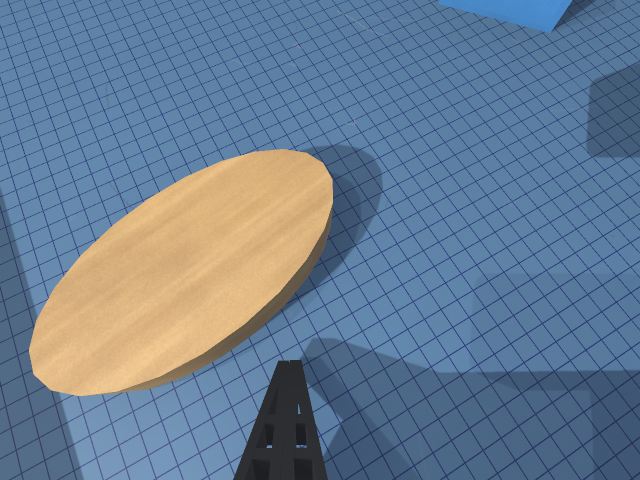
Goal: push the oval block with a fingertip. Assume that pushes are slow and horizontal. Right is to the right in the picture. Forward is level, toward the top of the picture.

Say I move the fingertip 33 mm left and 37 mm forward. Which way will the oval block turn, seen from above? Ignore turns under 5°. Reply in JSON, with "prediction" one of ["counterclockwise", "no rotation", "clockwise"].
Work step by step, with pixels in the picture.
The push goes from [290, 369] to [210, 272].
In the picture, it goes mostly up.
The center of mass is at [203, 266]. Projected to the push's height, it's at [206, 269].
The push's line passes through the center of mass.
Pushing up, through the center of mass, slides it with almost no turn.
Answer: {"prediction": "no rotation"}
